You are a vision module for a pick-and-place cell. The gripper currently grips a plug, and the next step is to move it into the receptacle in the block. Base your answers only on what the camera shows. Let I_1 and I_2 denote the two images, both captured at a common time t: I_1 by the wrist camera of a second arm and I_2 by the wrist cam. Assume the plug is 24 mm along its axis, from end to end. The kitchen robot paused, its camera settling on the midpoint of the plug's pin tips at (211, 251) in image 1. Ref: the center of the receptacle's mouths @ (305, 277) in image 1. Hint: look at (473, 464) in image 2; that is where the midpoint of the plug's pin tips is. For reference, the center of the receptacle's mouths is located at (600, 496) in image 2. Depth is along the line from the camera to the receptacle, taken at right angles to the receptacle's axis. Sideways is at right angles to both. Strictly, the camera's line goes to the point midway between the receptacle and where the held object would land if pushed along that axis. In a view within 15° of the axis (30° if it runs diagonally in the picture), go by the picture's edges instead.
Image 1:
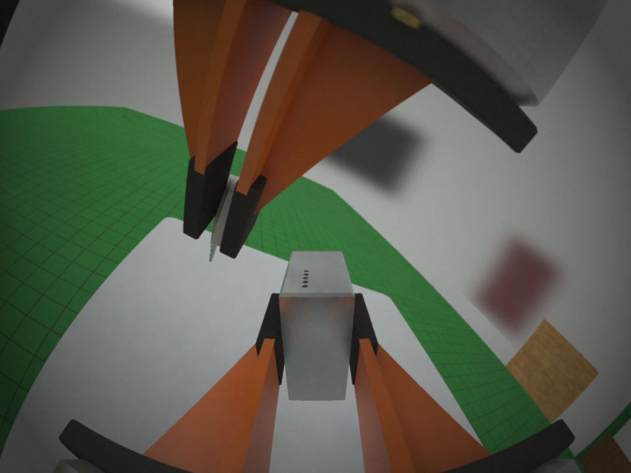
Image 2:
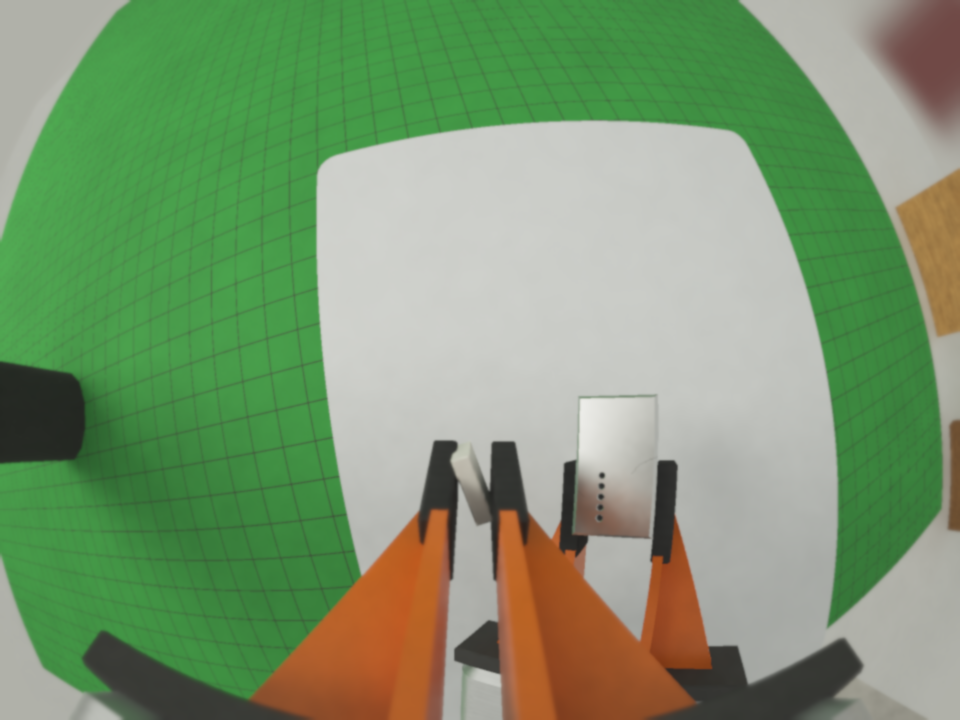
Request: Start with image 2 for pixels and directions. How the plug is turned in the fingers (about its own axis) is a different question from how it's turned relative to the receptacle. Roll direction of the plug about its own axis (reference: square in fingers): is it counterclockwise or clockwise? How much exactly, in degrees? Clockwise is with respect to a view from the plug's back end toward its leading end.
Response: Counterclockwise, 21 degrees
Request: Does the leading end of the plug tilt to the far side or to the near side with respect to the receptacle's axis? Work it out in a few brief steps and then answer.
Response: Leading end at (473, 464)
20 mm back along its center line: (473, 486)
If it were straight, that would be at (427, 467)
The difference has a component of 33.5 px to the near side
At about 4.32 px/mm, that's 33.5 / 4.32 = 7.8 mm
Its back end leans asin(7.8 / 20) = 23° that way, so its leading end points to the far side
Answer: Far side
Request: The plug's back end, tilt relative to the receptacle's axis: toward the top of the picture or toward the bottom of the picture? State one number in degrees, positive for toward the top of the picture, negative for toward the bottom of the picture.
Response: -17
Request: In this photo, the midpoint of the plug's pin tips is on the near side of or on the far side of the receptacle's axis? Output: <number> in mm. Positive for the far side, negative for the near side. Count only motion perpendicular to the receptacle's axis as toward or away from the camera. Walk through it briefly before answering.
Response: Image 2: leading end at (473, 464), receptacle at (600, 496)
Image 1: leading end at (211, 251), receptacle at (305, 277)
Let g be the gap along the axis, d the offset away from image 2's camera, and s the offset downward in image 2
s ≈ -16.3 mm
In image 2 it looks 17.6 mm out along the axis: 0.21 g + 0.88 d + 0.43 s = 17.6
In image 1 it looks 8.5 mm out along the axis: 0.91 g - 0.12 d - 0.41 s = 8.5
Solving: g = 5.5 mm, d = 26.6 mm
Answer: 26.6
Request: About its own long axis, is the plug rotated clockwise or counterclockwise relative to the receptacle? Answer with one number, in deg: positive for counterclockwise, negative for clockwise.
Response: 21
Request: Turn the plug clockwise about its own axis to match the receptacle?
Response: Yes
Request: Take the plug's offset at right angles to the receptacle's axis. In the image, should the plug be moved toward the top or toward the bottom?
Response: Bottom
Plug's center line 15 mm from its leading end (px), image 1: (225, 211)
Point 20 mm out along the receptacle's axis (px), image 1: (304, 207)
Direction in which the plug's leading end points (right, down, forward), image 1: [-0.46, 0.80, 0.39]
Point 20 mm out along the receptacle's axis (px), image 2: (583, 512)
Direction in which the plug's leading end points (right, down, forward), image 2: [-0.02, 0.04, 1.00]
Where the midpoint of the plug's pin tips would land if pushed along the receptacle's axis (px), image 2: (483, 463)
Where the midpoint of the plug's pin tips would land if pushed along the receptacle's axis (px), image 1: (213, 267)
